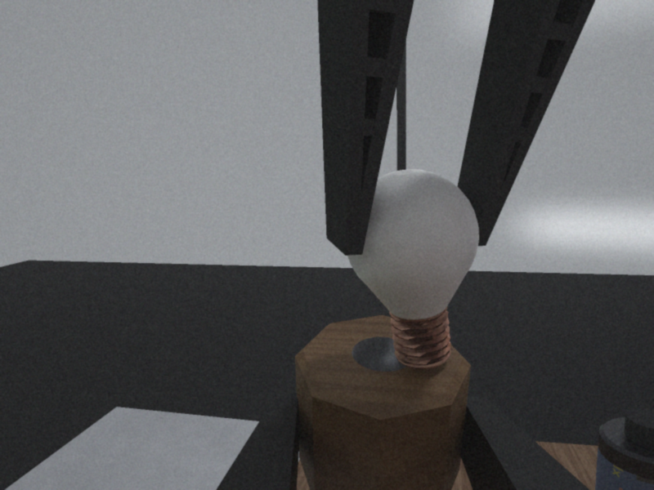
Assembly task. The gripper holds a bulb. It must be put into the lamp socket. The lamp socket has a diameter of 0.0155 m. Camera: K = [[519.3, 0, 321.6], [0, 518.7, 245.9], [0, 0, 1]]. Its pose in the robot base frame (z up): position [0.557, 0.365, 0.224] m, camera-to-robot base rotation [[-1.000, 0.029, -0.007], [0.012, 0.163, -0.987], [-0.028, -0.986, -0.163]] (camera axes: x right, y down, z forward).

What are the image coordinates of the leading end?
[423, 354]
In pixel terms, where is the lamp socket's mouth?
[382, 353]
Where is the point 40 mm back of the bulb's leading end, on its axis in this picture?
[406, 200]
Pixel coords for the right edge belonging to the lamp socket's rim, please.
[413, 355]
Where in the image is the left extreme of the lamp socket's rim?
[352, 350]
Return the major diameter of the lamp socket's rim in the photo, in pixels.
62 px
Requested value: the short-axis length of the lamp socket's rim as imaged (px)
34 px
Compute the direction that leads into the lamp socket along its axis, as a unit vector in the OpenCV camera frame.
[0.02, 0.93, 0.37]
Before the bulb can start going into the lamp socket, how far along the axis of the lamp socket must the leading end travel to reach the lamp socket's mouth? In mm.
1 mm
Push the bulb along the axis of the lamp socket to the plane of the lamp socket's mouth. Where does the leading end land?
[422, 357]
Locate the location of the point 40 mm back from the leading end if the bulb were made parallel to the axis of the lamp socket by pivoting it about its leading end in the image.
[433, 198]
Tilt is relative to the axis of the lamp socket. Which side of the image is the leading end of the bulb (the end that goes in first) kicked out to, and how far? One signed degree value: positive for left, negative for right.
-8.4°
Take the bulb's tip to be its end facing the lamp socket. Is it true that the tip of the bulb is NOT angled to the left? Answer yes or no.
yes
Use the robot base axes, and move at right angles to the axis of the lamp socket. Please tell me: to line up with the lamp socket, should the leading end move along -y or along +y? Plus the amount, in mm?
-y, 2 mm
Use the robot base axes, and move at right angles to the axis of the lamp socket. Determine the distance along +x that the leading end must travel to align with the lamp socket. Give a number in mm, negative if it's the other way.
10
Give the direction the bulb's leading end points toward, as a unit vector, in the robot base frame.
[-0.14, -0.20, -0.97]
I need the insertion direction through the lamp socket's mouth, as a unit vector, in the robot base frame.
[0.01, -0.22, -0.98]
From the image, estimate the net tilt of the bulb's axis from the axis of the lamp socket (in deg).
8.4 degrees
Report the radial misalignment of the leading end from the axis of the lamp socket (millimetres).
10 mm
